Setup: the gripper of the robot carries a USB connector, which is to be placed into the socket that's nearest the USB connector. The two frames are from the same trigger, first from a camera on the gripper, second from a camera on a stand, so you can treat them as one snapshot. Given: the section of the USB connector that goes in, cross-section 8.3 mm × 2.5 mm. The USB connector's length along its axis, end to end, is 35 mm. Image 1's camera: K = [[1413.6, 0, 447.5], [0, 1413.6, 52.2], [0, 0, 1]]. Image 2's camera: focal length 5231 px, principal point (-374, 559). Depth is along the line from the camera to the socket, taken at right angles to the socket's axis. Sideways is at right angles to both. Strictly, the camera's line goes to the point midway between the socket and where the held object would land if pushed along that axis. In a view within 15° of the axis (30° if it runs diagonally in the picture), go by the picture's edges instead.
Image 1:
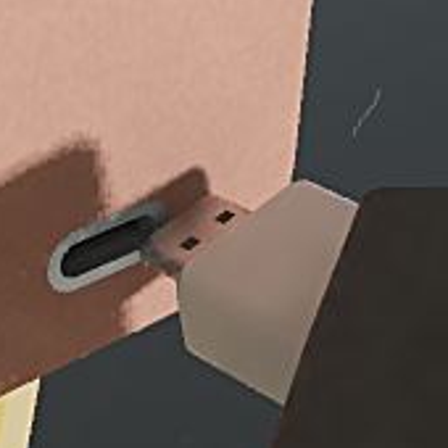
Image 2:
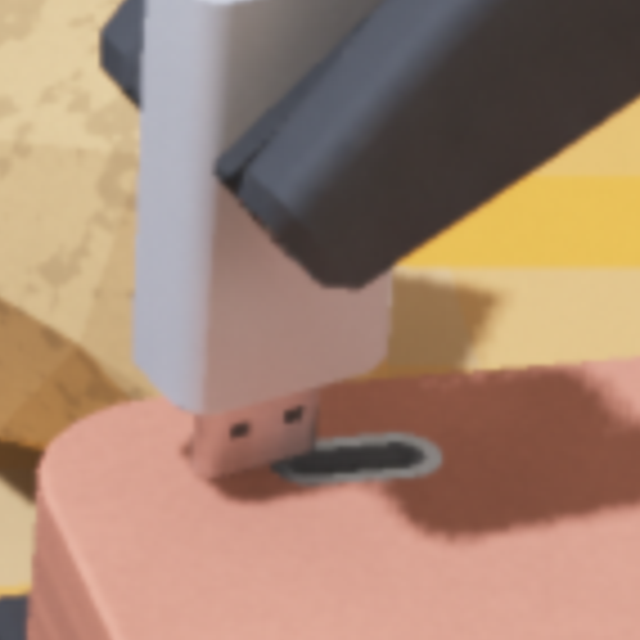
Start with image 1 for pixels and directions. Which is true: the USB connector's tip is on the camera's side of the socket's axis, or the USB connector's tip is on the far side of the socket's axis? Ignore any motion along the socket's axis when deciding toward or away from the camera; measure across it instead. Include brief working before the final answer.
Image 1: tip at (178, 227), socket at (109, 245)
Image 2: tip at (253, 457), socket at (354, 459)
Let g be the gap along the axis, d the offset away from image 1's camera, and s the offset downward in image 1
s ≈ -3.8 mm
In image 1 it looks 3.4 mm out along the axis: 0.77 g + 0.64 d + 0.02 s = 3.4
In image 2 it looks -6.0 mm across the axis (right is positive): -0.92 d + 0.4 s = -6.0
Solving: g = 0.5 mm, d = 4.9 mm
=> far side
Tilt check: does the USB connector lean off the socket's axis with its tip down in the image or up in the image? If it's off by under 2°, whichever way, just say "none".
down
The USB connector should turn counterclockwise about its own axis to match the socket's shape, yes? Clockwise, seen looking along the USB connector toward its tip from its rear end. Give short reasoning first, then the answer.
Across its tip, its midline runs from (138, 256) to (215, 199)
Matched to the socket, that would run from (137, 246) to (216, 208)
So it's rolled about 13° counterclockwise
=> no
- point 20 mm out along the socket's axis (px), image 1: (305, 377)
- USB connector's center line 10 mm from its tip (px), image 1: (275, 277)
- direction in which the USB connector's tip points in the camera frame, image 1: [-0.81, -0.30, 0.51]
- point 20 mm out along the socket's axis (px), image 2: (386, 169)
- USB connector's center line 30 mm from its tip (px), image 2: (277, 28)
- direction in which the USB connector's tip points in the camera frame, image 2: [0.03, 0.80, 0.59]
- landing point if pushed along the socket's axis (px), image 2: (253, 462)
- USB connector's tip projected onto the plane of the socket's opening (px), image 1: (174, 224)
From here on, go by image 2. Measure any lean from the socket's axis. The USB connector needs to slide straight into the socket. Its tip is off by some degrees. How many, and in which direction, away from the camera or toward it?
4 degrees, away from the camera.
